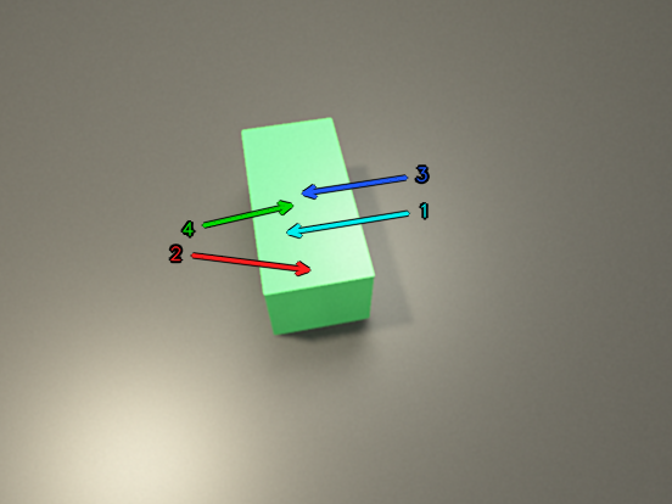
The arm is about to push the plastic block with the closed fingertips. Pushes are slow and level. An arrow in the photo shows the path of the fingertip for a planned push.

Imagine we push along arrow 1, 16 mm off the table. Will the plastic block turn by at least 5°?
No
